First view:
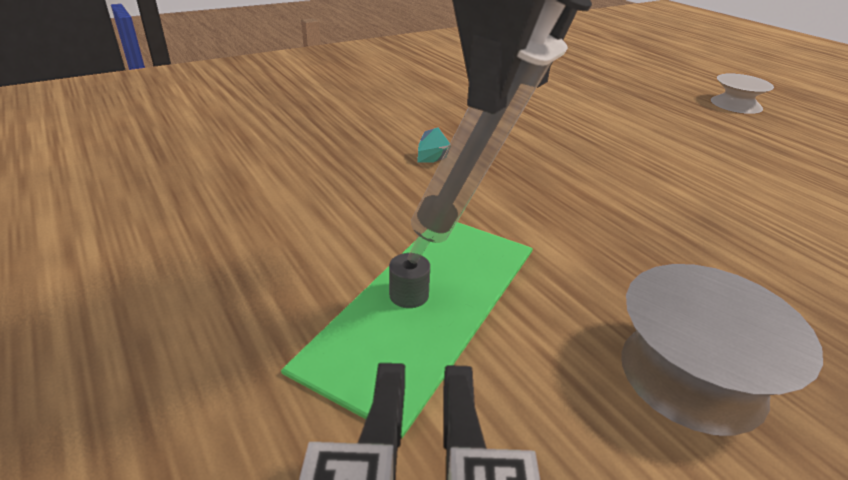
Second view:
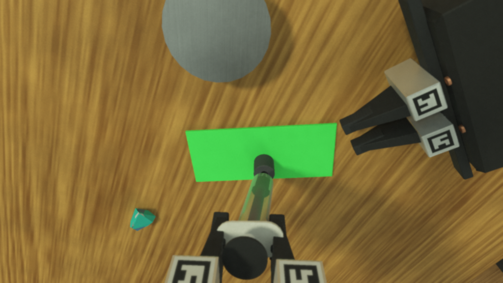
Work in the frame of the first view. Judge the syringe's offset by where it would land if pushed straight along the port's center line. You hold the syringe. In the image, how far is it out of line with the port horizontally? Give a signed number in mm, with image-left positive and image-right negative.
-1 mm
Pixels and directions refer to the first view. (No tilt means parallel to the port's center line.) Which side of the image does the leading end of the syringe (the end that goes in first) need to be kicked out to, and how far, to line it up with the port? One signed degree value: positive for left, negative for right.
-19.9°
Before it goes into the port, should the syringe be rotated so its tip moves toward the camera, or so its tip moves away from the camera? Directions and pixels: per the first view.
It should be rotated so its tip moves toward the camera.
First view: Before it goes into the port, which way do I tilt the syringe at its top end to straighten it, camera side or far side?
Far side
